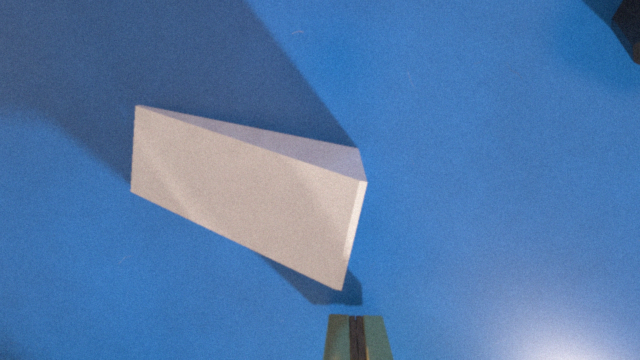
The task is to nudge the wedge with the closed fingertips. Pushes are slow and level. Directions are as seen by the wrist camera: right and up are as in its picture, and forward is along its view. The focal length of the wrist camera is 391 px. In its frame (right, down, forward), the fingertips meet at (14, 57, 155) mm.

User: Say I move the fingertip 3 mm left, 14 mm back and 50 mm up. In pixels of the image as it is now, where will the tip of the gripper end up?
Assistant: (349, 199)

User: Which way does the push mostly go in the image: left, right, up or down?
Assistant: up

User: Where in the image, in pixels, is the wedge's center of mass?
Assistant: (267, 187)

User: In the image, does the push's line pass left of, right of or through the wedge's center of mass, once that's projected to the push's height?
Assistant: Right of it

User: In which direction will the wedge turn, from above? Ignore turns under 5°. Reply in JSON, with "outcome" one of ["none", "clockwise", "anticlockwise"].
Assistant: {"outcome": "anticlockwise"}
